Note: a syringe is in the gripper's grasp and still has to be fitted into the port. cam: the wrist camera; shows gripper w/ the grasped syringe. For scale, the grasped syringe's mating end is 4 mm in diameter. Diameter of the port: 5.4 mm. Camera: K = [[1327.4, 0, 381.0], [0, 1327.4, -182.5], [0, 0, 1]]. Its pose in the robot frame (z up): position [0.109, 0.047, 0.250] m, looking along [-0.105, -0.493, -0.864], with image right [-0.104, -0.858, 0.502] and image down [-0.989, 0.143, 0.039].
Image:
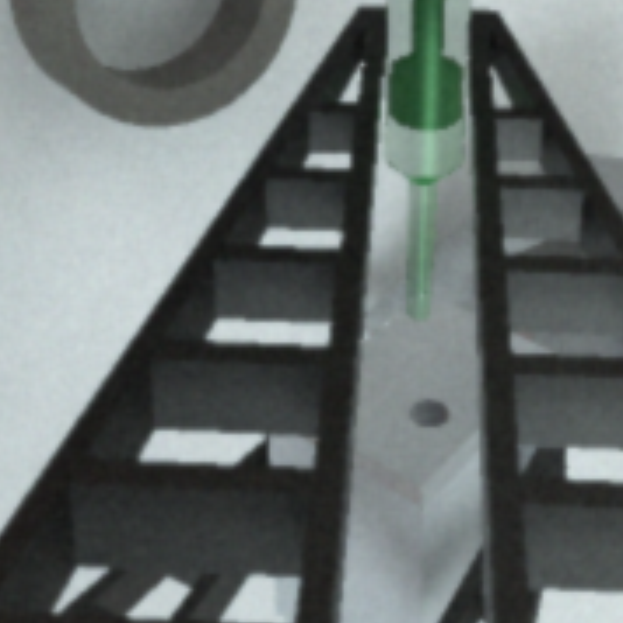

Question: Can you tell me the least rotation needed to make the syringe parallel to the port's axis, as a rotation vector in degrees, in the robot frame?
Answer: [0, 1, 1]
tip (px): (418,312)

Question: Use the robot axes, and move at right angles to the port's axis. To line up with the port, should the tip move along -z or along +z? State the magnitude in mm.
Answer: 0.1 mm +z

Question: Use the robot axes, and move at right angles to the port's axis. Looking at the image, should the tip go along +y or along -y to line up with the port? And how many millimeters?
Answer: 1.7 mm -y
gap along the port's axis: 16.3 mm

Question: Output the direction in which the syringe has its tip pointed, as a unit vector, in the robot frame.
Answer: [-0.98, 0.02, -0.21]

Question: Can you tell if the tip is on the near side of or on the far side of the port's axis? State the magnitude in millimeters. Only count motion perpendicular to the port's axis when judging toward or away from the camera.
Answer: 0.9 mm to the near side

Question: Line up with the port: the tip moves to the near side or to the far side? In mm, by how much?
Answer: 0.9 mm to the far side
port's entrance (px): (429,413)

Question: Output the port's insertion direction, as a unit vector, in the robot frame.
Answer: [-0.98, 0.00, -0.19]
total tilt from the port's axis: 2°
